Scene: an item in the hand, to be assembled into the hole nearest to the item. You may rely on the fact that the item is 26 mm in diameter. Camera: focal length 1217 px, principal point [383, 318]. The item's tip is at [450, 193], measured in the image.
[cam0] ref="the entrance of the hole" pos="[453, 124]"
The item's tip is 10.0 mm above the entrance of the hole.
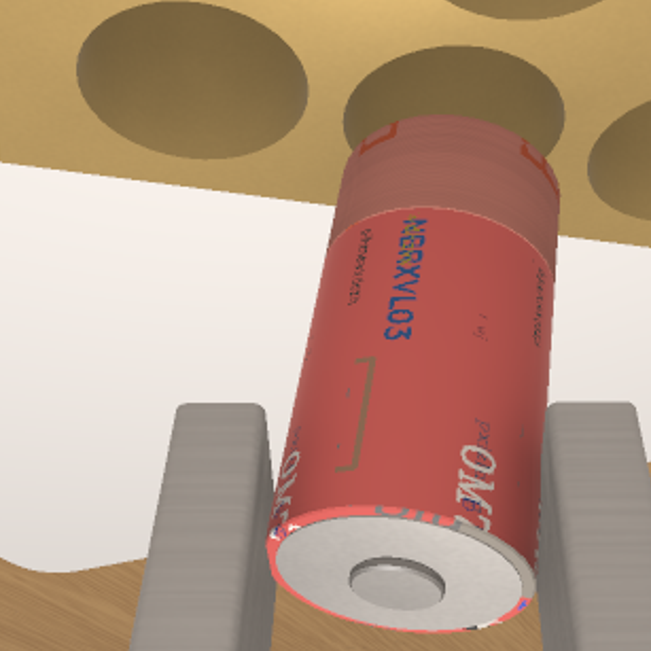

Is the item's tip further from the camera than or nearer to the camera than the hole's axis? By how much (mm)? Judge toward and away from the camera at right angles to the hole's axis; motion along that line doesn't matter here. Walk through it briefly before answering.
Tip at [450, 193], hole at [453, 124]
Gap along the axis ≈ 10.0 mm
Pushed straight in, it lands at [448, 128]
Its miss has a component of 3.8 px further from the camera
Scale that way ≈ 5.34 px/mm
Offset = 3.8 / 5.34 = 0.7 mm
Answer: Further, 0.7 mm
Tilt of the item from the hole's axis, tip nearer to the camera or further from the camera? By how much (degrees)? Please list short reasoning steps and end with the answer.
If it were straight, the item would be seen about 53° from end-on
It's seen about 47° from end-on
Its tail end leans 53 - 47 = 6° nearer to the camera, so its tip points further from the camera
Answer: Further, 6°
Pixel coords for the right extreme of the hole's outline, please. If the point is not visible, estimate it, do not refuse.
[564, 119]
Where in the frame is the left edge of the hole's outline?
[343, 129]
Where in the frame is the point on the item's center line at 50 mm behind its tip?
[397, 578]
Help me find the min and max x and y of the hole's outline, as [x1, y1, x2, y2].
[343, 45, 564, 191]
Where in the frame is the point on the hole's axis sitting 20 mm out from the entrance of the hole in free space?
[458, 259]
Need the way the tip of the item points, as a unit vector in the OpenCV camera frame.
[0.13, -0.79, 0.60]
